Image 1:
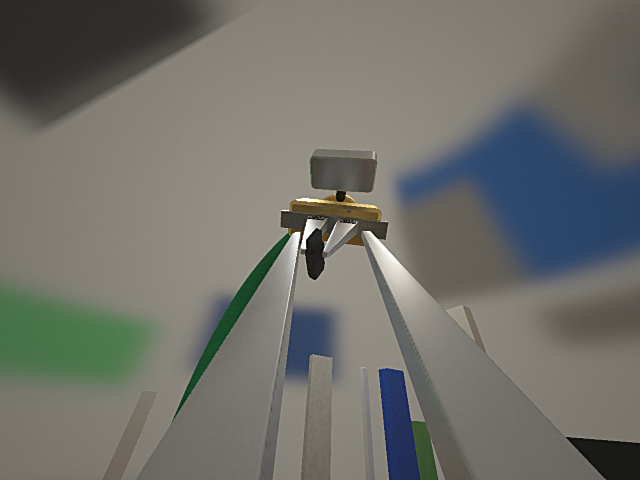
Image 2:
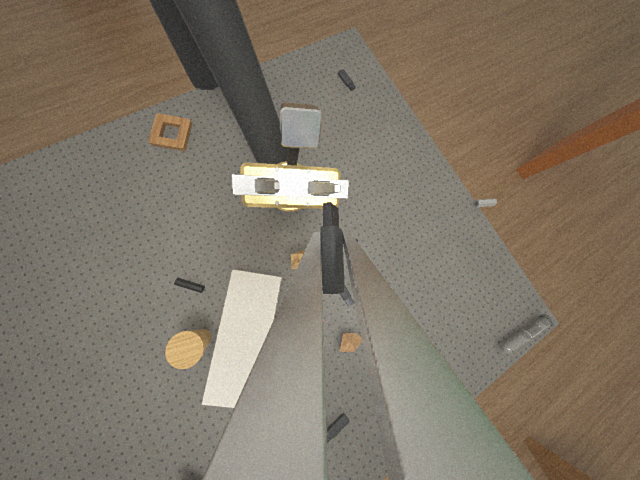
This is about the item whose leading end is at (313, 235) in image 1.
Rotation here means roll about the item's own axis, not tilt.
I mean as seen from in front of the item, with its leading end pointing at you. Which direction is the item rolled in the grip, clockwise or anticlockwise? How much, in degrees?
23° clockwise
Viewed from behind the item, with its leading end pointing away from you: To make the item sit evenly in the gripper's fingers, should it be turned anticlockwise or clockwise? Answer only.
Clockwise
